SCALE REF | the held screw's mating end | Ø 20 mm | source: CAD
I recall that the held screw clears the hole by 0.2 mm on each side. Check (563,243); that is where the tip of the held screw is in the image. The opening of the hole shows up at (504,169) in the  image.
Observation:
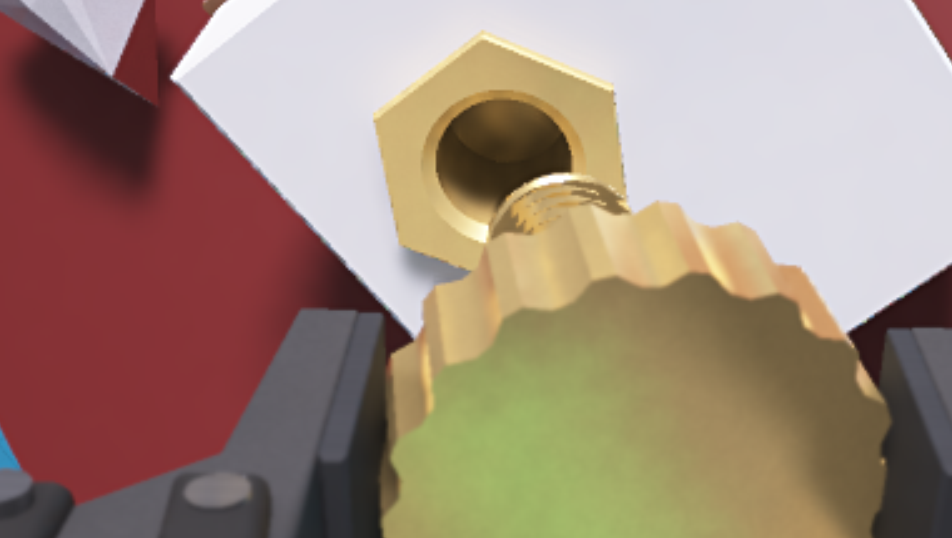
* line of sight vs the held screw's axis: 25.1°
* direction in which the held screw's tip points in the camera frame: [-0.20, -0.50, 0.85]
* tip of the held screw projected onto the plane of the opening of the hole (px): (559,142)
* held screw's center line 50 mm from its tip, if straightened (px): (571,447)

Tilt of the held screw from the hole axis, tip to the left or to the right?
left

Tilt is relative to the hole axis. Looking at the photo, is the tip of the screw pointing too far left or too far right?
It's pointing too far left.

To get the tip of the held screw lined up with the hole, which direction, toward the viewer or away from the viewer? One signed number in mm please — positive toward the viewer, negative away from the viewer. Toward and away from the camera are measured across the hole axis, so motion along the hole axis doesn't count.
-4.5

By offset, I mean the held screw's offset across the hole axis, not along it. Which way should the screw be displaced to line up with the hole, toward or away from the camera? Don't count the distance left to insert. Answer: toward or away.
away

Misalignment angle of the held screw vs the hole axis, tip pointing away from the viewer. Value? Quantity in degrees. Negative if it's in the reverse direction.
-0.8

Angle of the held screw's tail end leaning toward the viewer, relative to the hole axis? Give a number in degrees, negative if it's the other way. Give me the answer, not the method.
-0.8
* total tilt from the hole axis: 6.6°
